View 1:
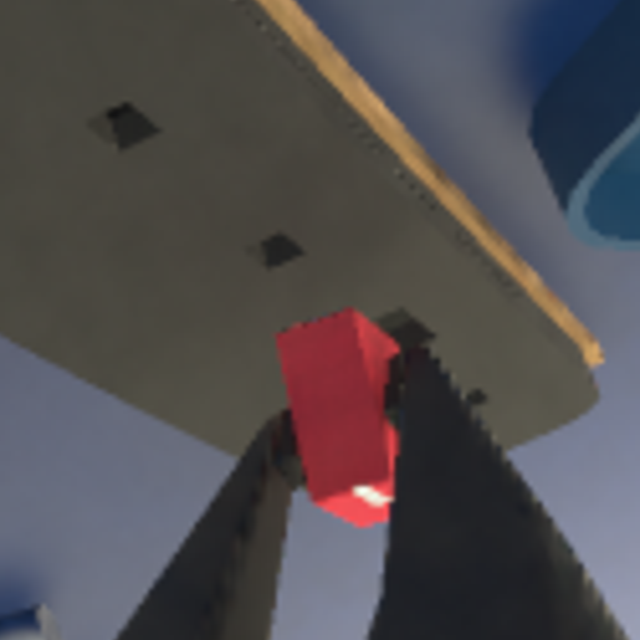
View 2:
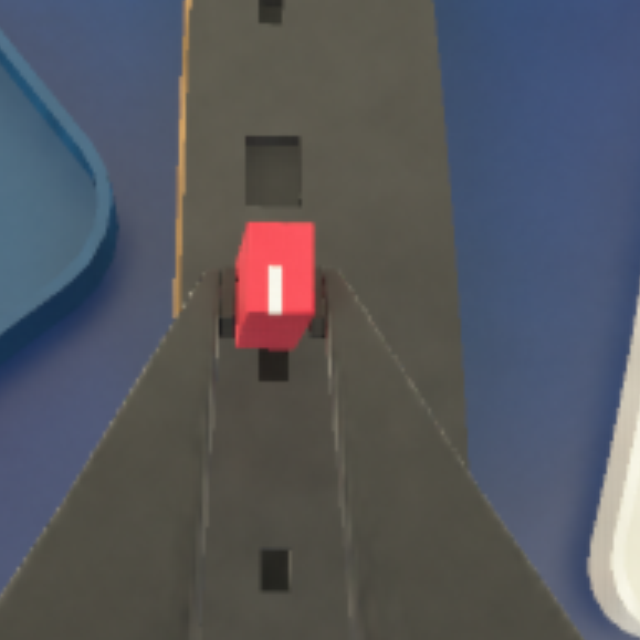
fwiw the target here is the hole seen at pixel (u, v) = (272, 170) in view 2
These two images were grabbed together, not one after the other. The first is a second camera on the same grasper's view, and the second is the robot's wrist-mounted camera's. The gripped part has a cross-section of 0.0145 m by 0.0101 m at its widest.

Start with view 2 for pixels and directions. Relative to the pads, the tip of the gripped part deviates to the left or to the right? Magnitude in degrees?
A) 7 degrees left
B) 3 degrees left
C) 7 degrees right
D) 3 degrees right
A

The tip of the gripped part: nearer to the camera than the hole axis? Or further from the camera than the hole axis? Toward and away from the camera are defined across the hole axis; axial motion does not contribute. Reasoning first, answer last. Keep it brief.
View 2: tip at [264, 308], hole at [272, 170]
View 1: tip at [336, 336], hole at [386, 338]
Let g be the gap along the axis, d the offset away from view 2's camera, and s the offset to the right in view 2
s ≈ 0.8 mm
In view 2 it looks -23.8 mm out along the axis: 0.43 g + 0.9 d = -23.8
In view 1 it looks -2.1 mm out along the axis: 0.92 g + 0.39 d + 0.06 s = -2.1
Solving: g = 11.1 mm, d = -31.8 mm
So: nearer

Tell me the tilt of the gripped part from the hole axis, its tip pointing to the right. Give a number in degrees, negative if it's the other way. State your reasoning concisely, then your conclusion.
Tip at [264, 308]
20 mm back along its center line: [279, 271]
If it were straight, that would be at [267, 269]
The difference has a component of 11.5 px to the right
At about 6.49 px/mm, that's 11.5 / 6.49 = 1.8 mm
Its back end leans asin(1.8 / 20) = 5° that way, so its tip points to the left
So: -5
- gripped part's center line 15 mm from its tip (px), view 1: [363, 449]
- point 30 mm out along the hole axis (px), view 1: [455, 527]
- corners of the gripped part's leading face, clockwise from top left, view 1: [274, 332], [351, 305], [396, 340], [322, 366]
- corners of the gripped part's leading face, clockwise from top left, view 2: [234, 267], [292, 270], [293, 350], [234, 348]
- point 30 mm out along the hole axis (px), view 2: [279, 93]
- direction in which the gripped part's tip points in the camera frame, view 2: [-0.14, 0.31, 0.94]
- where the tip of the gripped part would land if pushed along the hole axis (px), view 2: [262, 326]
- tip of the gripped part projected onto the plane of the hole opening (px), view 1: [311, 261]
